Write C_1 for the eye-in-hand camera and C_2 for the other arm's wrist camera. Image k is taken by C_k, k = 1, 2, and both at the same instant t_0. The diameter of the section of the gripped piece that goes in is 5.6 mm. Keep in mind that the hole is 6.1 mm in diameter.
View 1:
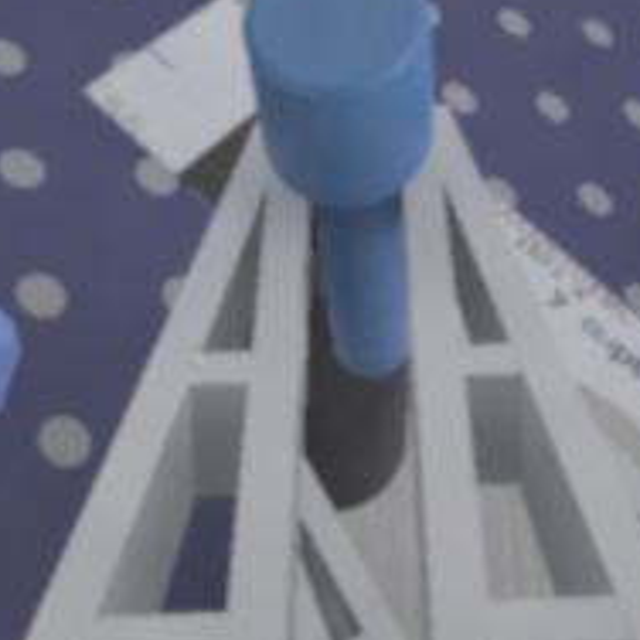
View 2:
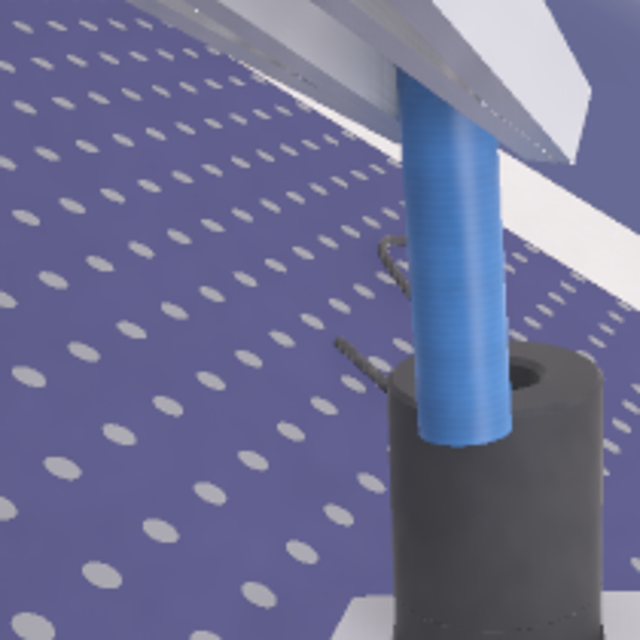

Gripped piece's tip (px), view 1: (372, 338)
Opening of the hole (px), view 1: (323, 210)
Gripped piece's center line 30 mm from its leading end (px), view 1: (346, 112)
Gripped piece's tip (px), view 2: (465, 429)
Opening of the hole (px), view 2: (495, 372)
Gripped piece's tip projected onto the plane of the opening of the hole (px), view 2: (465, 434)
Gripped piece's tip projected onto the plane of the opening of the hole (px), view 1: (372, 340)
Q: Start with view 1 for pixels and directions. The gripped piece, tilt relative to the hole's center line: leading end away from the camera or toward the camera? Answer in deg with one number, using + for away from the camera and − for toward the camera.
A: -1
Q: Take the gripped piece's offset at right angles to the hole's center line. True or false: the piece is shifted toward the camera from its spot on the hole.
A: True
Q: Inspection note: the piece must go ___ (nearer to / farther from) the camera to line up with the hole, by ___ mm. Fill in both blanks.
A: Farther from, 10.3 mm
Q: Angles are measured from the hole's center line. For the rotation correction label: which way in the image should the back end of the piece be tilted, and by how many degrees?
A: Right, 3°
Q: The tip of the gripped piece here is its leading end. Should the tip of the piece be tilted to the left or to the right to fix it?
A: The tip should be tilted to the left.
